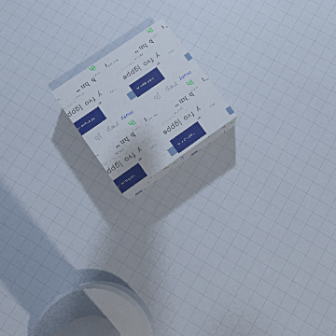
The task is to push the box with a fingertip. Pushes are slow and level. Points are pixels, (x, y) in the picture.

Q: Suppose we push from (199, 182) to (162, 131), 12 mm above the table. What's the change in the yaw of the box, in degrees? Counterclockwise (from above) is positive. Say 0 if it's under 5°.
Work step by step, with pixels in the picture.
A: In the picture, it goes mostly up.
The center of mass is at (146, 109).
The push's line passes through the center of mass.
Pushing up, through the center of mass, slides it with almost no turn.
Answer: 0
